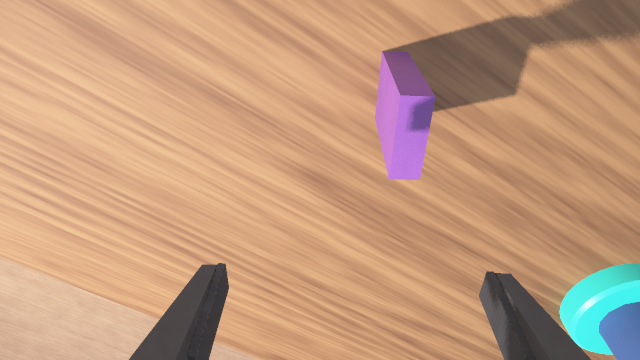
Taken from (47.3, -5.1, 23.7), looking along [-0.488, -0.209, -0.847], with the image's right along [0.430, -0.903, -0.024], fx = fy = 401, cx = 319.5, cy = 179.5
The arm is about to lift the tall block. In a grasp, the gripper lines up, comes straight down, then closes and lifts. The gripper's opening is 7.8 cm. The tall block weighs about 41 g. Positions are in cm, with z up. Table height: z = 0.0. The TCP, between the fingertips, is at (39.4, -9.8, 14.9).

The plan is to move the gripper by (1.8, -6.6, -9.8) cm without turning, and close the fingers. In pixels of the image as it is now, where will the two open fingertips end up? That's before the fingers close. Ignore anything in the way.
(398, 158) and (547, 162)

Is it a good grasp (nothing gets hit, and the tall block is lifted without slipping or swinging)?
No
